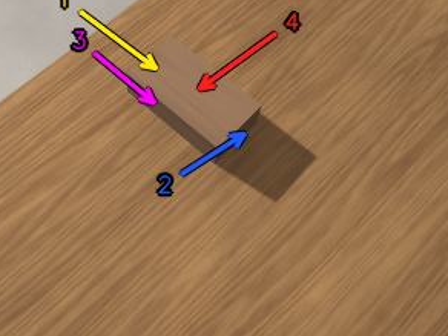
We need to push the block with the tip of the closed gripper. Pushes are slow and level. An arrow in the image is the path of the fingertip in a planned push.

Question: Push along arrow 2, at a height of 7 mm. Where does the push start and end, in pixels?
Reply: From (182, 173) to (244, 134)

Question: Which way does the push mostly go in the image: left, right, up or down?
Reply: right

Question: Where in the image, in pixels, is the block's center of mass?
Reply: (192, 98)

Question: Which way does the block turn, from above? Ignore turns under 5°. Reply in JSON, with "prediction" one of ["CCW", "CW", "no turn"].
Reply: {"prediction": "CCW"}
